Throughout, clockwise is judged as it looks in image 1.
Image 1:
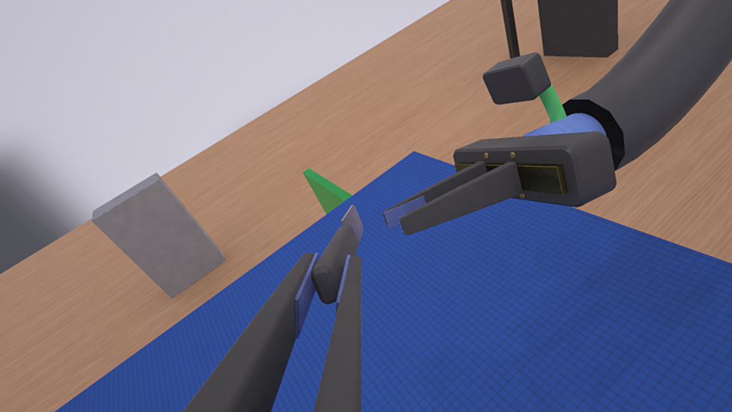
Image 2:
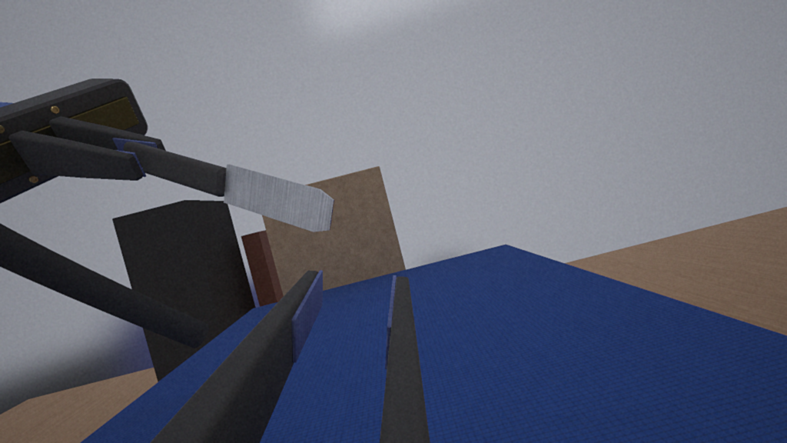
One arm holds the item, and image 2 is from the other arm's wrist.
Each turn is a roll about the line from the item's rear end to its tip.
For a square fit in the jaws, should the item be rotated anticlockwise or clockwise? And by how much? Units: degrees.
25.1 degrees clockwise
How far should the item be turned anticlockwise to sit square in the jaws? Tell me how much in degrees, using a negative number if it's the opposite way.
-25.1
